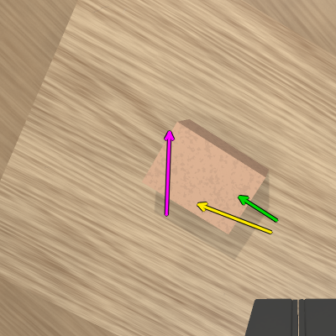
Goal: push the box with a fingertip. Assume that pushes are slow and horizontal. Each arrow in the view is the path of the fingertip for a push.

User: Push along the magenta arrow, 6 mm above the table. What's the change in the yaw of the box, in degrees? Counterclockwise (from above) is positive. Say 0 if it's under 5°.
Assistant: -48
